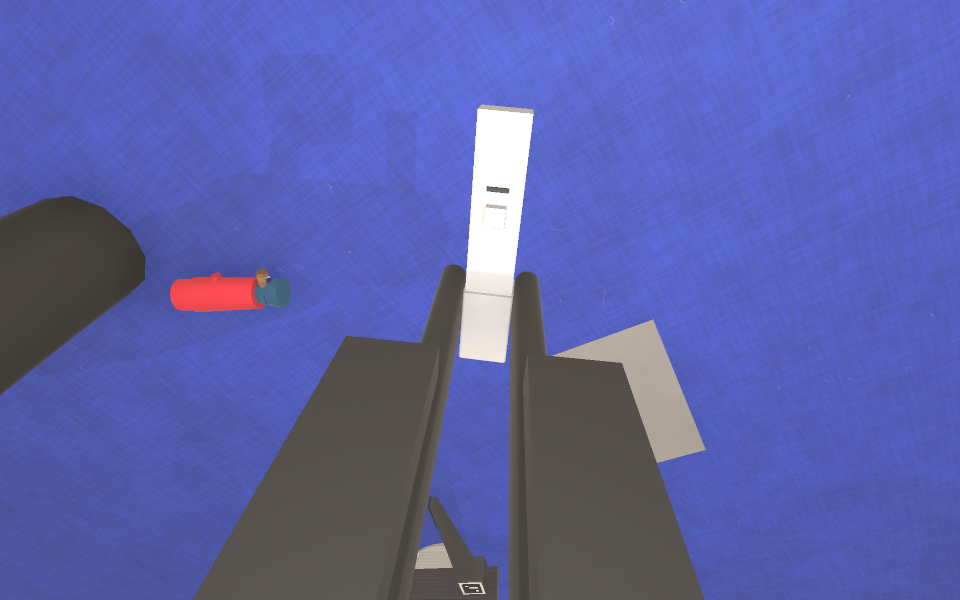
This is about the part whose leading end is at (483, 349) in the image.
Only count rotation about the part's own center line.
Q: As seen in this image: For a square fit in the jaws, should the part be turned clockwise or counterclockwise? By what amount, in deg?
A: 2.5 degrees counterclockwise
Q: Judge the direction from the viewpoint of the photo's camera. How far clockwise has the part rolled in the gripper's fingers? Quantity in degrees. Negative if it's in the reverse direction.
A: +2.5
